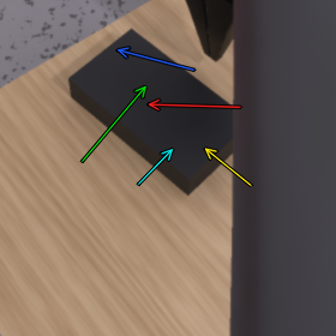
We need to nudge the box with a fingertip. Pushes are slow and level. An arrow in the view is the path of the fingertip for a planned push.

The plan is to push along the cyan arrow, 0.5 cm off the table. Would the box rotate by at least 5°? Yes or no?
Yes
